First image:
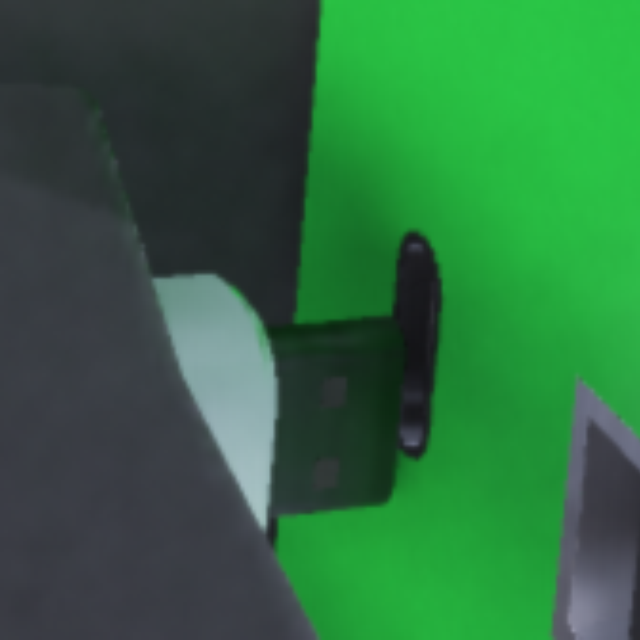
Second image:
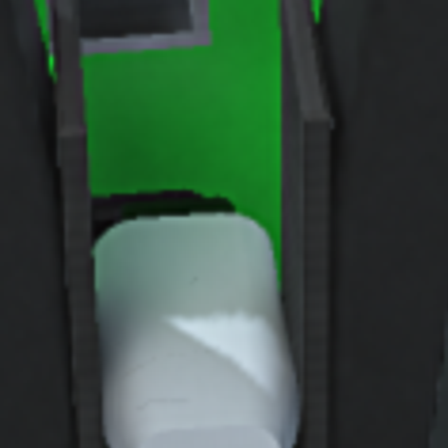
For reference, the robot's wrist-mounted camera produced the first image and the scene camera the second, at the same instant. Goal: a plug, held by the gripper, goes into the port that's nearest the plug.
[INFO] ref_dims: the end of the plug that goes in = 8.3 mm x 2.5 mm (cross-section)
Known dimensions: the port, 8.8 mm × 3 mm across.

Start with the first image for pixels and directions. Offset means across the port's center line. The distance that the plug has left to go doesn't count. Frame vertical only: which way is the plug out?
Toward the bottom
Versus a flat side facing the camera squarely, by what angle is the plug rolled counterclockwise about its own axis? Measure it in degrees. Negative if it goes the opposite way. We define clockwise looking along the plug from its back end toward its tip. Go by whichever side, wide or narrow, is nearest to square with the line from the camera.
-32
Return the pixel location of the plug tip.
(390, 409)
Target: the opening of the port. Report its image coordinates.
(414, 344)
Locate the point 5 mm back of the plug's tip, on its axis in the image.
(279, 421)
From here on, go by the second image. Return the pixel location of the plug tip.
(175, 213)
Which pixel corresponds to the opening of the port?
(141, 218)
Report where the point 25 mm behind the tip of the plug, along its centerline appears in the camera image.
(200, 409)
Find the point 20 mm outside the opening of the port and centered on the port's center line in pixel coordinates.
(158, 370)
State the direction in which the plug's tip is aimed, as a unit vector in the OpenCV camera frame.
[-0.04, -0.36, 0.93]
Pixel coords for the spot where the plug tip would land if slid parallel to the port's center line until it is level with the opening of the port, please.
(174, 204)
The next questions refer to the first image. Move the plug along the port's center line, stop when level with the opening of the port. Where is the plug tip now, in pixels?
(419, 406)
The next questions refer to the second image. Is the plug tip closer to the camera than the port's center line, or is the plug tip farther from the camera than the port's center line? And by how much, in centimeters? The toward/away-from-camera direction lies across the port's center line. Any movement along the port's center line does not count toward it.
closer, 0.1 cm
